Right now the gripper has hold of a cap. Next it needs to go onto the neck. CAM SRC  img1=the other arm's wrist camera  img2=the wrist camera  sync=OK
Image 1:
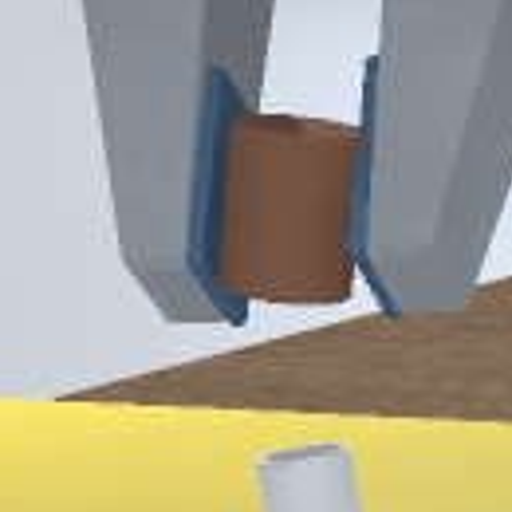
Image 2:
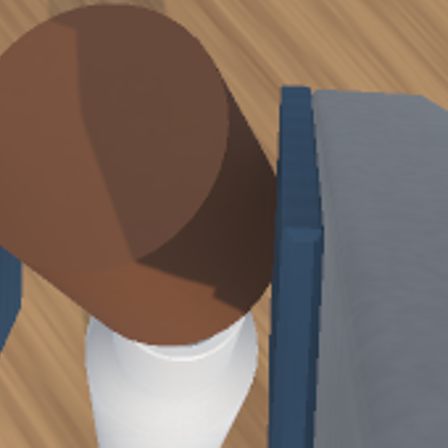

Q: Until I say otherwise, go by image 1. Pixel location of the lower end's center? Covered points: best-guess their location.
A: (285, 291)

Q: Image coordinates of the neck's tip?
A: (303, 453)

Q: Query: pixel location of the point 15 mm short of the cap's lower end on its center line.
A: (296, 163)

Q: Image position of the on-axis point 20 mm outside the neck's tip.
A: (274, 286)

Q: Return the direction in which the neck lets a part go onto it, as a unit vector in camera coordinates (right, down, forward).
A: [0.15, 0.97, 0.21]

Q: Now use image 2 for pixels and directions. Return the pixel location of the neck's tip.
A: (181, 285)

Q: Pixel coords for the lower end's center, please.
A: (174, 226)

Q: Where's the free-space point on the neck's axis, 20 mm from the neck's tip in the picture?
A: (191, 219)

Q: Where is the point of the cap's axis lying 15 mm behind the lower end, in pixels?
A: (114, 156)

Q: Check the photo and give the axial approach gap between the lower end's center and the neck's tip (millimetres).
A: 19.3 mm

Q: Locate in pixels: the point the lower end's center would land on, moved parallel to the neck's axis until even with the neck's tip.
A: (167, 289)

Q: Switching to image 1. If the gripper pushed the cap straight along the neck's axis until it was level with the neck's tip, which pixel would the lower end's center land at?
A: (313, 451)

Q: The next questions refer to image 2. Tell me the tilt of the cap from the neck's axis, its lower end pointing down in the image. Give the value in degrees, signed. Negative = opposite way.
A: +1

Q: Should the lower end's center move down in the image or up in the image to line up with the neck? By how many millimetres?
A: Up, 0.3 mm

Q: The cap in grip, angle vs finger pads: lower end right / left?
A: Right

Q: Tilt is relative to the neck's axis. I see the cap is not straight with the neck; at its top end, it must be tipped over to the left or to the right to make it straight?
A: It must be tipped to the right.

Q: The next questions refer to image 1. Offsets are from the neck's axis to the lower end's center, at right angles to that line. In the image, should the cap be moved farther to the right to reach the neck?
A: No

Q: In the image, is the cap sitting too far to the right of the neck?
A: Yes
